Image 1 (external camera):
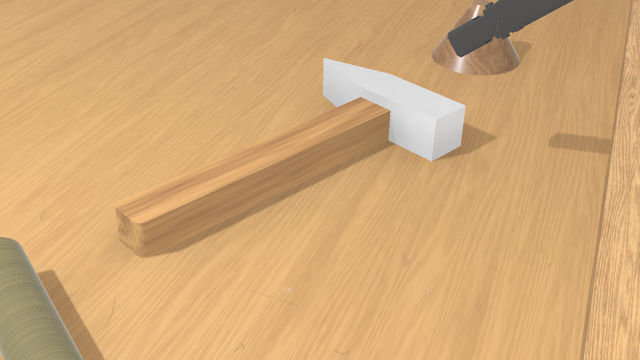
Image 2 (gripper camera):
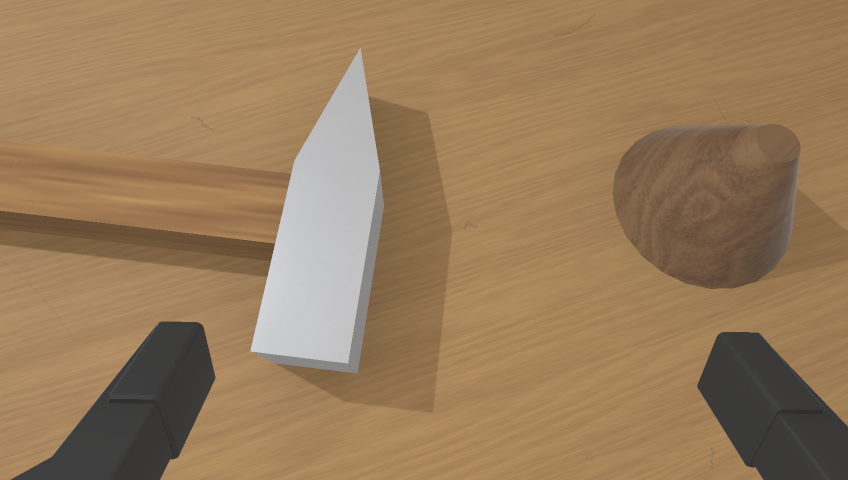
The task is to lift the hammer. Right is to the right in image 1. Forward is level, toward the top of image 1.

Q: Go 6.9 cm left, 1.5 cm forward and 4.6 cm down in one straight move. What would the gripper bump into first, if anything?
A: Nothing
